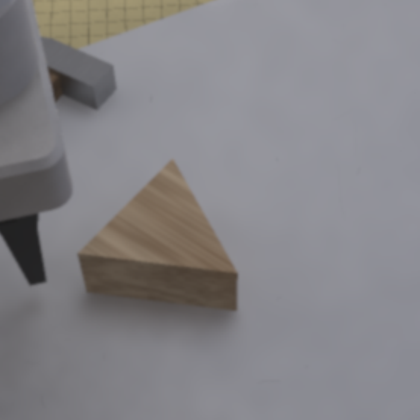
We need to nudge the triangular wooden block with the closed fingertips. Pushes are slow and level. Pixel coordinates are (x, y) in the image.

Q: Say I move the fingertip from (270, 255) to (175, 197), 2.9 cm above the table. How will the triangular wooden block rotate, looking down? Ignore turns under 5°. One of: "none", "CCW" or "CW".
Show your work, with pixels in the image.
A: In the image, it goes mostly left.
The center of mass is at (164, 246). Projected to the push's height, it's at (163, 236).
The push's line passes above the center of mass.
Pushing left, above the center of mass, turns it counterclockwise.
Answer: CCW
